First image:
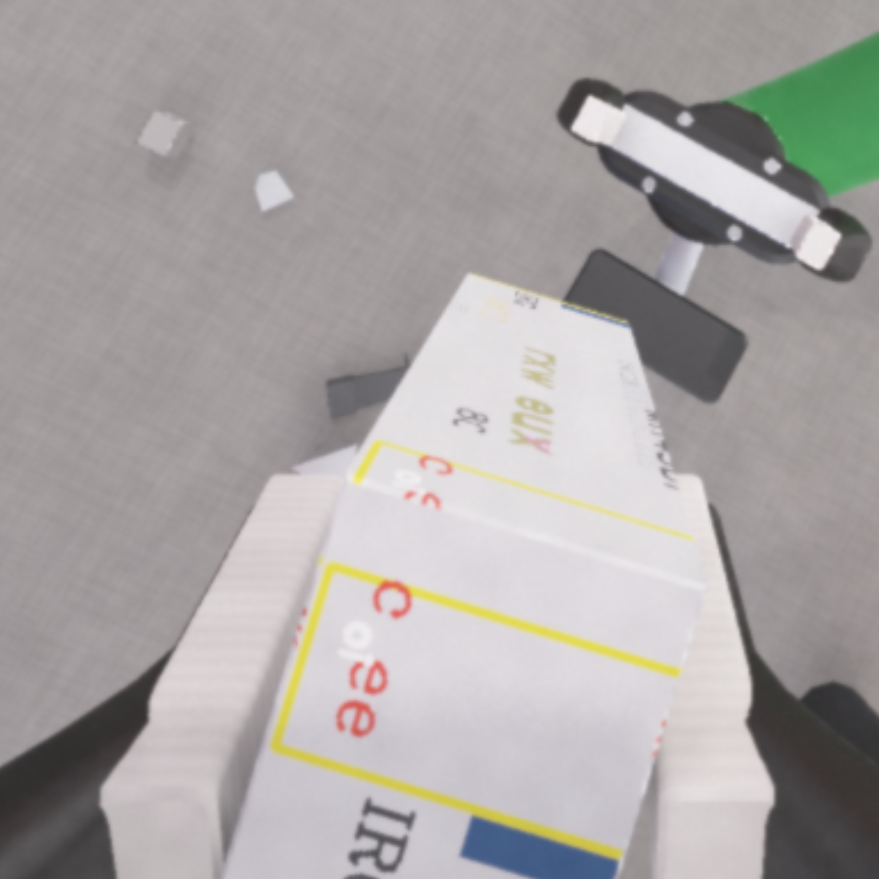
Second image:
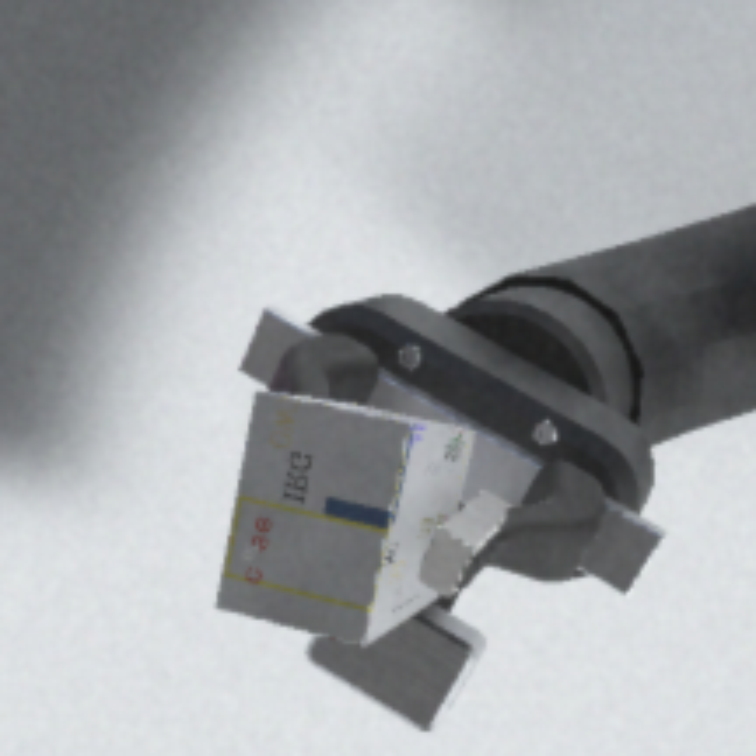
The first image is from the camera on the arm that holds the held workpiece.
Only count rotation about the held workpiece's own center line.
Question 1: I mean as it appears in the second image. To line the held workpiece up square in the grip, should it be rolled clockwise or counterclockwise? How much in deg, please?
17° clockwise
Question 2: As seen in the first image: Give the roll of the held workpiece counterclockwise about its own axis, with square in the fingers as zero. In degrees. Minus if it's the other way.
-17
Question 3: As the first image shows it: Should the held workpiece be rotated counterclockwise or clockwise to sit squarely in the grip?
Counterclockwise
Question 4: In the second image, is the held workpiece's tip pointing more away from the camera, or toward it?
Toward
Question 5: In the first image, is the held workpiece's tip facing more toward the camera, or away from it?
Away
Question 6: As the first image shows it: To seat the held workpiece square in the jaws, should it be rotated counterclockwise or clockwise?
Counterclockwise
